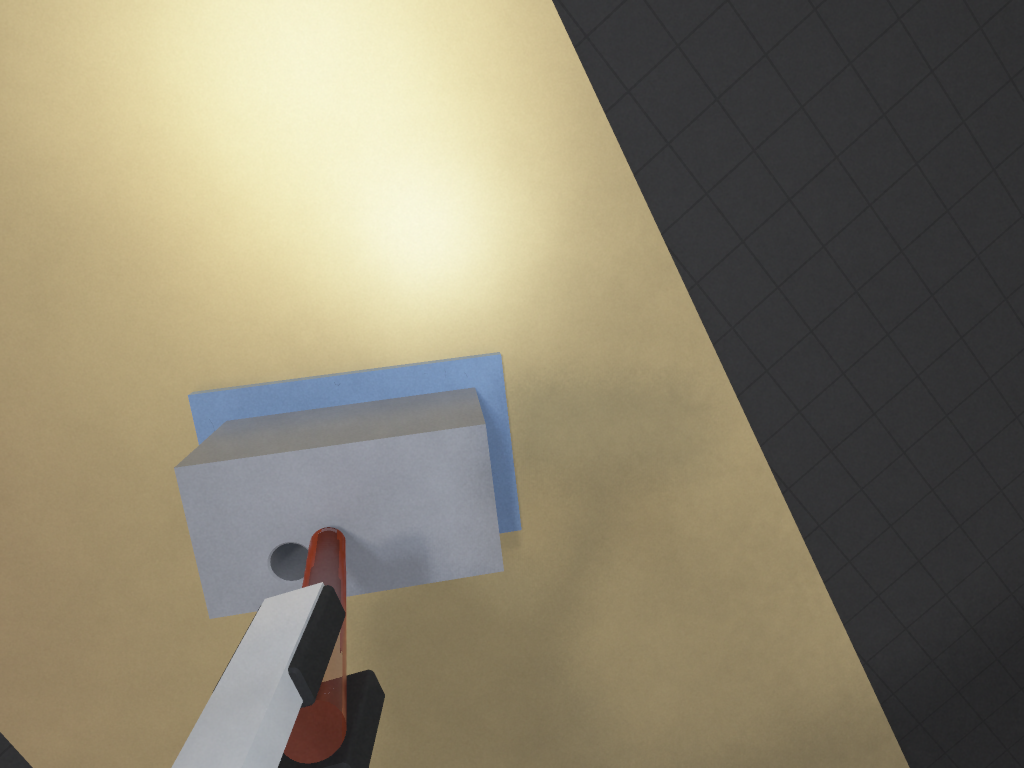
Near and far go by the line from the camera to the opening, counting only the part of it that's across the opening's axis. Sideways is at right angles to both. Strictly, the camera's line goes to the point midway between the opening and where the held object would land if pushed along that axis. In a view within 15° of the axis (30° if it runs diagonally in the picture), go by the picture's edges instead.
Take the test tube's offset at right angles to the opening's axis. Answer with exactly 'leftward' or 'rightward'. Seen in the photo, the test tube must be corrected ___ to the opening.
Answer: leftward
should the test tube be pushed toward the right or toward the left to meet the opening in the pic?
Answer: toward the left
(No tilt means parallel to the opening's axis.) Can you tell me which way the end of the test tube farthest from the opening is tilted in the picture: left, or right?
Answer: Right
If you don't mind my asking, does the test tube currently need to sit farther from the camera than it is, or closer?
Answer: farther
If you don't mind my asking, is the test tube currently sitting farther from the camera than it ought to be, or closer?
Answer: closer
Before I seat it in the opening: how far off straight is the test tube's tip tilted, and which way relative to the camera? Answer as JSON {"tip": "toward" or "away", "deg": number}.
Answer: {"tip": "away", "deg": 9.2}
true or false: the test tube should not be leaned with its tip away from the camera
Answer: true
